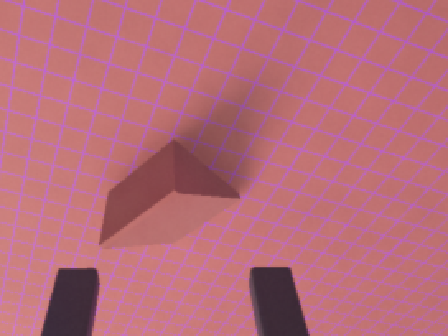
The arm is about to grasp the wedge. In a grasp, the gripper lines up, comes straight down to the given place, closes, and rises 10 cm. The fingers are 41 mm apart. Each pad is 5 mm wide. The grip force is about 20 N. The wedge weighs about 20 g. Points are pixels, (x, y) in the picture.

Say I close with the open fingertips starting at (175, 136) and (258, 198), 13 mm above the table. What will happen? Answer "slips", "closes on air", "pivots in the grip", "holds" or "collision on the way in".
closes on air
